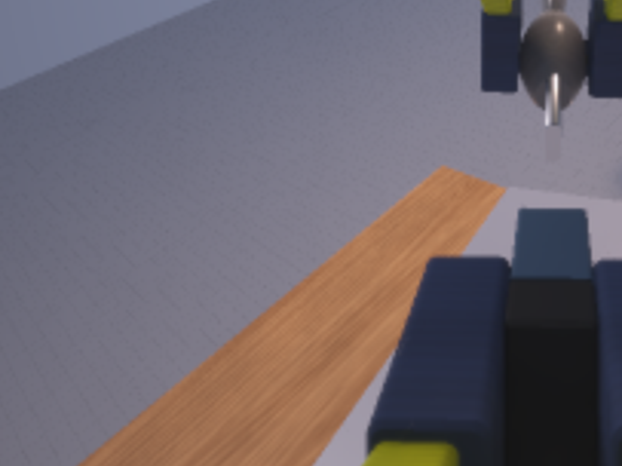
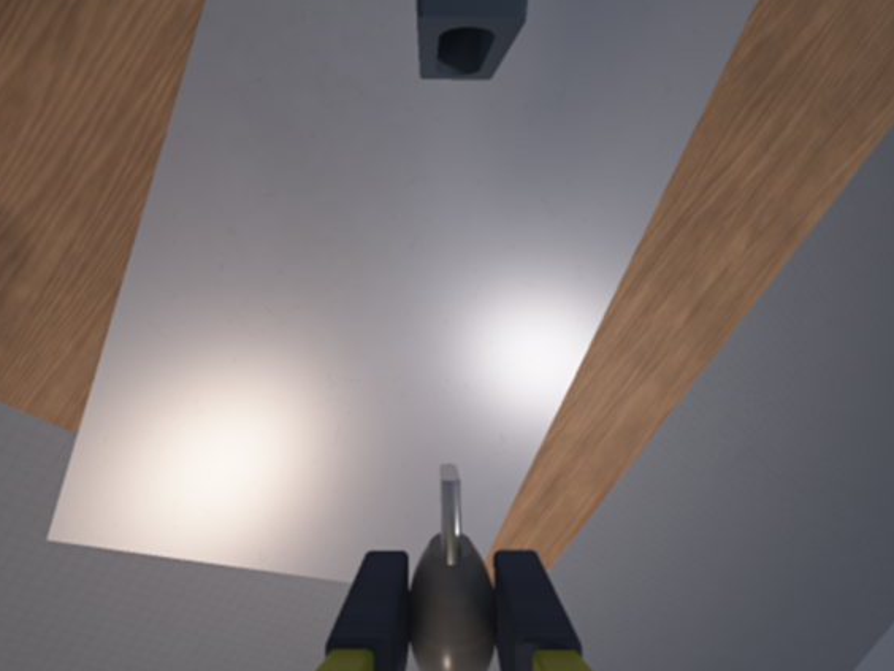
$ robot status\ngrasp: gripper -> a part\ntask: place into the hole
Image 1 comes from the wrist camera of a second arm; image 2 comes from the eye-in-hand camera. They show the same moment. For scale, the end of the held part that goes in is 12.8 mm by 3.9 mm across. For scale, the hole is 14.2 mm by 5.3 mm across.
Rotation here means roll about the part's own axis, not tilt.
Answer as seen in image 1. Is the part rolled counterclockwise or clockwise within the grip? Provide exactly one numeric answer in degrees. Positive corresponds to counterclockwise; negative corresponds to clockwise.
3
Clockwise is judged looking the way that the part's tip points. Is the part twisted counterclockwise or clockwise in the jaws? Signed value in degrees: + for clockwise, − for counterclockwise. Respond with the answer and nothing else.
3
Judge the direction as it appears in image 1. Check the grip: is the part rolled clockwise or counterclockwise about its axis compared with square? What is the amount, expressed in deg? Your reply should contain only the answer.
3° counterclockwise
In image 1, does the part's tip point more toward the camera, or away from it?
Toward
